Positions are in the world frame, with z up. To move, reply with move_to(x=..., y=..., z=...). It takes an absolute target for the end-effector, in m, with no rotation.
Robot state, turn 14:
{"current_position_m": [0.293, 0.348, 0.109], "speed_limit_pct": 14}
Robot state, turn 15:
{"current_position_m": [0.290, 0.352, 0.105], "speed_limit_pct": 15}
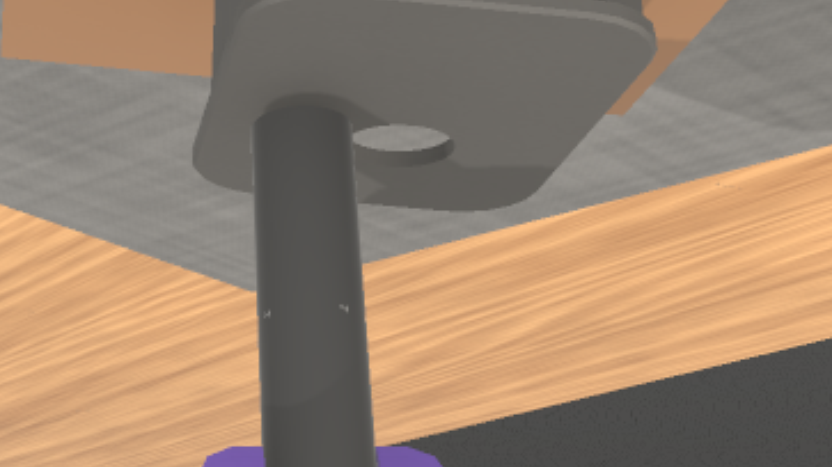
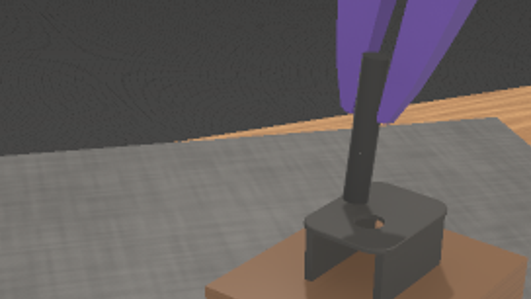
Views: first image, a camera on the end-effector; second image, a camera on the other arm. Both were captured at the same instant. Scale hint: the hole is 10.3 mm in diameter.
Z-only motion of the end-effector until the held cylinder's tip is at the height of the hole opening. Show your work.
Now at [0.290, 0.352, 0.105]
Move by [0.000, 0.000, -0.002]
x: 0.290 + 0.000 = 0.290
y: 0.352 + 0.000 = 0.352
z: 0.105 - 0.002 = 0.103
Answer: move_to(x=0.290, y=0.352, z=0.103)
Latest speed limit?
15%
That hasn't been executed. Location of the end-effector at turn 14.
[0.293, 0.348, 0.109]
